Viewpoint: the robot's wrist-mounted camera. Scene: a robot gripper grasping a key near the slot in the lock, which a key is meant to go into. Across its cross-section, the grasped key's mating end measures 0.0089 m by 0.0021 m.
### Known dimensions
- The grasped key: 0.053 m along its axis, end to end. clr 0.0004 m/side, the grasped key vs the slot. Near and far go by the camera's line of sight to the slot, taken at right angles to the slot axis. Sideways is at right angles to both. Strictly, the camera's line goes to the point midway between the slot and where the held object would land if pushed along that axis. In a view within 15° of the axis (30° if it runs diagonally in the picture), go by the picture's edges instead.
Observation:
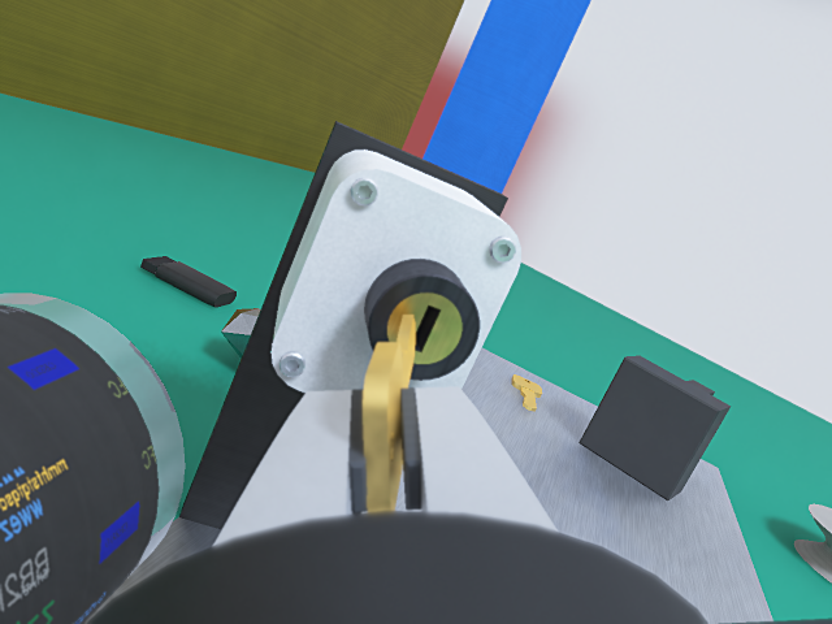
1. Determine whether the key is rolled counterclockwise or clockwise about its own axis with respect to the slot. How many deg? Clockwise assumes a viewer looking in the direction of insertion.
Counterclockwise, 24.8°

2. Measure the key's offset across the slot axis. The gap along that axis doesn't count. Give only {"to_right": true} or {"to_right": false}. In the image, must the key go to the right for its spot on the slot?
{"to_right": true}

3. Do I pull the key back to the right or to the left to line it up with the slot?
right

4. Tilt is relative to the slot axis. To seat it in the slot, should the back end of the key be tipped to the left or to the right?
right

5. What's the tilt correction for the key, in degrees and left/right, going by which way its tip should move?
10.2° left

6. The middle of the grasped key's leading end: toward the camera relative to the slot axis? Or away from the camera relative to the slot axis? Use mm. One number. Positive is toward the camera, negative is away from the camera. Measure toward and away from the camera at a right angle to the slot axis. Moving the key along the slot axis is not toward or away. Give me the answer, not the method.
1.9

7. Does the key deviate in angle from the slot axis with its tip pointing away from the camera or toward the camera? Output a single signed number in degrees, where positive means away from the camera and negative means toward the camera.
5.0

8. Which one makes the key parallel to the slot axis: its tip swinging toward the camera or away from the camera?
Toward

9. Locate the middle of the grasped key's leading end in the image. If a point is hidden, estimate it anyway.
(409, 329)

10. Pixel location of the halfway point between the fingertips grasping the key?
(384, 410)

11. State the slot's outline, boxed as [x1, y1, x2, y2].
[408, 304, 441, 352]

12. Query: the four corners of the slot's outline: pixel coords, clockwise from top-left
(428, 304), (441, 309), (421, 352), (408, 347)

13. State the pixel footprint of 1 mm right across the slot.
5.1

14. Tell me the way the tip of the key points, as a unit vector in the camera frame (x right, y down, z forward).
[0.07, -0.29, 0.96]

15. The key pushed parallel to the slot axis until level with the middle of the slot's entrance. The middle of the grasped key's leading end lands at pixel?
(408, 325)
